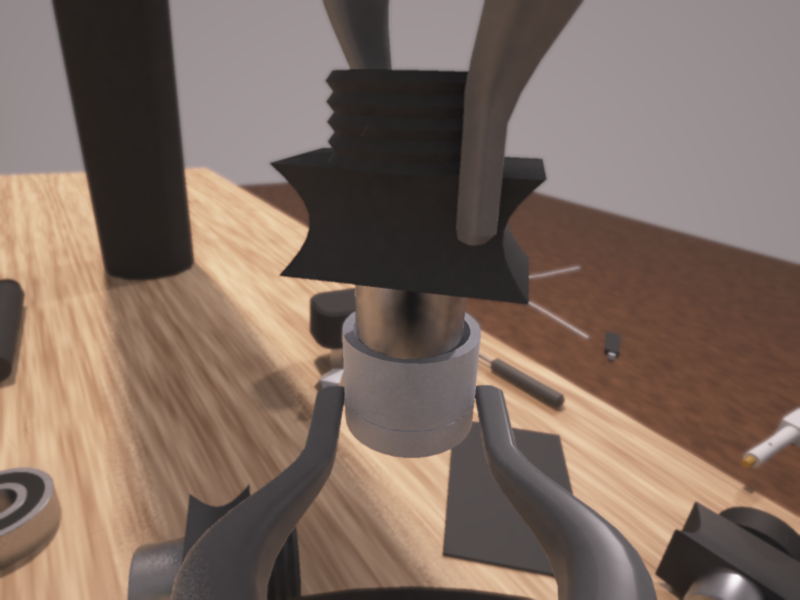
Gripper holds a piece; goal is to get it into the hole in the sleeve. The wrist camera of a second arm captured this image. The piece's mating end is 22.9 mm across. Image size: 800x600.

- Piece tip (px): (409, 332)
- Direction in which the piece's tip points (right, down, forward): [-0.02, 0.91, 0.41]
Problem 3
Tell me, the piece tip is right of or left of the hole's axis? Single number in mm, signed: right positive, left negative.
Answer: -0.4
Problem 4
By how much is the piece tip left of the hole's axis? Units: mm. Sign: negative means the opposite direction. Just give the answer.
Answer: +0.4
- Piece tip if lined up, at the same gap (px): (411, 324)
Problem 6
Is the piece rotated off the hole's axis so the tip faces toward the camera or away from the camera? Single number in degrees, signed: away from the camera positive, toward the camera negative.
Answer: 0
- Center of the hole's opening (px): (411, 327)
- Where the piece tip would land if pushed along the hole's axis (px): (409, 336)
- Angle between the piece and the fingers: 0°
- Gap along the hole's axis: 0.8 mm
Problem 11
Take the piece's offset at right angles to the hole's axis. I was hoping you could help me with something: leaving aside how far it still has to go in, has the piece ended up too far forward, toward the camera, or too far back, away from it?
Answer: forward
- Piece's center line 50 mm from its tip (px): (417, 76)
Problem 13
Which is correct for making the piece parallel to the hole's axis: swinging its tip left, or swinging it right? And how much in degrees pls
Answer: 0°
